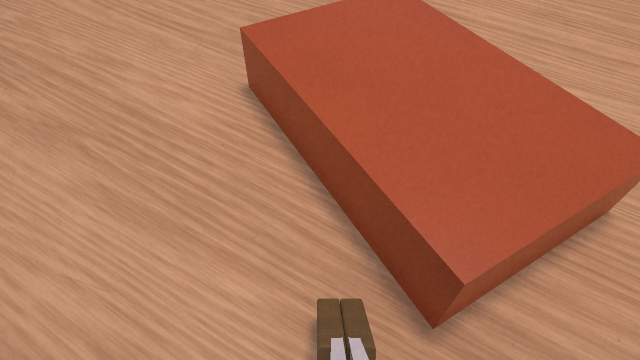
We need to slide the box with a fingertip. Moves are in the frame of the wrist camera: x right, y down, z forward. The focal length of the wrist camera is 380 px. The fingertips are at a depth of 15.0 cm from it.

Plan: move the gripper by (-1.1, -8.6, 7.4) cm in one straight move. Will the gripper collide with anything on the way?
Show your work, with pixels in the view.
Path of the gripper's tip: (339, 309) to (314, 120)
Height above the table: 1.3 cm to 1.1 cm
After 5.7 cm, a finger hits the box at (342, 189).
Answer: Yes
